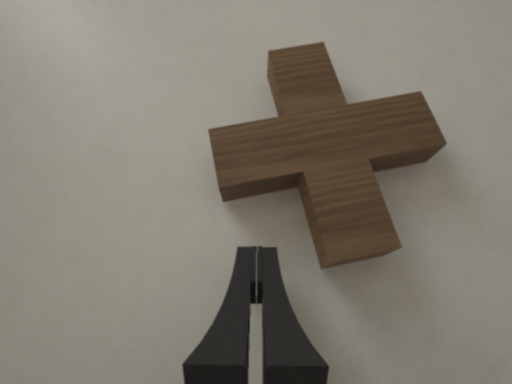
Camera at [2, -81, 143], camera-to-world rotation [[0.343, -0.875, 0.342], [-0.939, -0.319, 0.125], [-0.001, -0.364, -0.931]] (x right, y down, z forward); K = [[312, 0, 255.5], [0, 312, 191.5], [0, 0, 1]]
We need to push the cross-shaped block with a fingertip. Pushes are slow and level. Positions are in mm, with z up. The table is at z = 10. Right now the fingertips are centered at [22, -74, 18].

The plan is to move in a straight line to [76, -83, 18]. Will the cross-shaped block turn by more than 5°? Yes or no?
No
